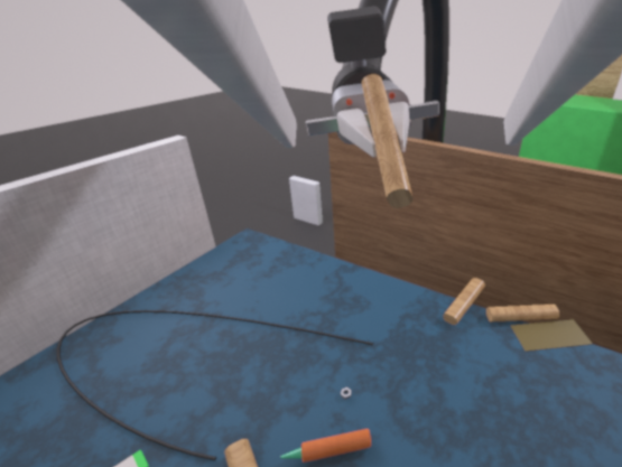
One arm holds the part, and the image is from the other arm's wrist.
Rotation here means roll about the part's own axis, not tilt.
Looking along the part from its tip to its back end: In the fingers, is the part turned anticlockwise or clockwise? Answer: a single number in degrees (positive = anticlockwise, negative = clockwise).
14
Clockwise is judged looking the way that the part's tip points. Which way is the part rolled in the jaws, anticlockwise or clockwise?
Clockwise
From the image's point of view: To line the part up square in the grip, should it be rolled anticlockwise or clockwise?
Clockwise
